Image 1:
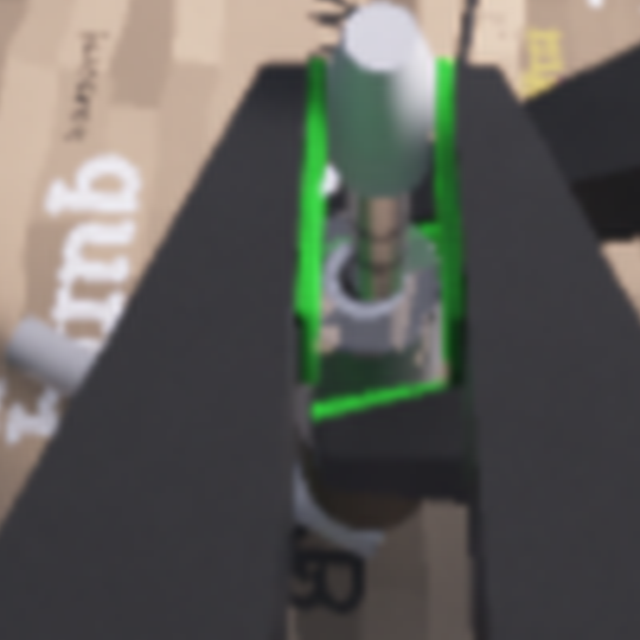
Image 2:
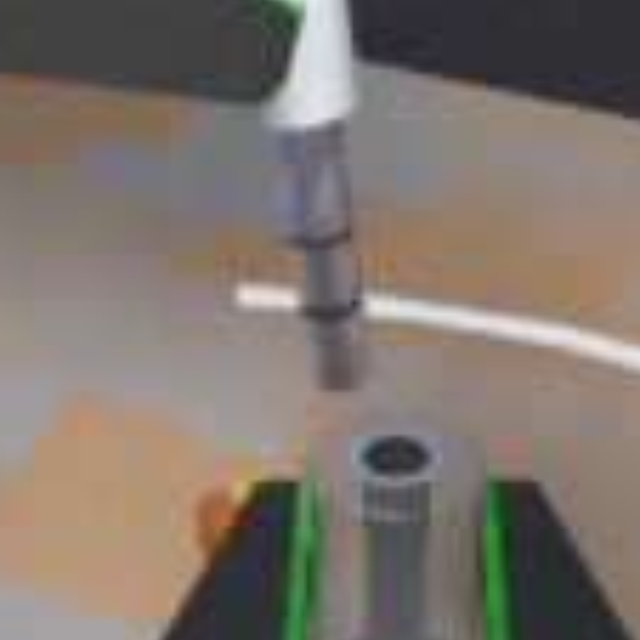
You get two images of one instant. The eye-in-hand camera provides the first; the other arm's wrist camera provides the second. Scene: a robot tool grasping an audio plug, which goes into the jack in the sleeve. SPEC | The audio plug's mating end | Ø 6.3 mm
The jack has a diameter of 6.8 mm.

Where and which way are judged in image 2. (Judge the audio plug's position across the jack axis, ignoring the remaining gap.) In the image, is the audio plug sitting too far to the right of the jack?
No
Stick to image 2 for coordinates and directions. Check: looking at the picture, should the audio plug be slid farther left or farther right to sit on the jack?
Farther right
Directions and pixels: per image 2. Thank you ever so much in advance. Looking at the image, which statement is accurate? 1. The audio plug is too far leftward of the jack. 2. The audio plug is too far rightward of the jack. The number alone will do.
1
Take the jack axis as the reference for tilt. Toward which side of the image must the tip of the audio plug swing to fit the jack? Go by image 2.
Left
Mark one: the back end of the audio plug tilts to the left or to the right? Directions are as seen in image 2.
left
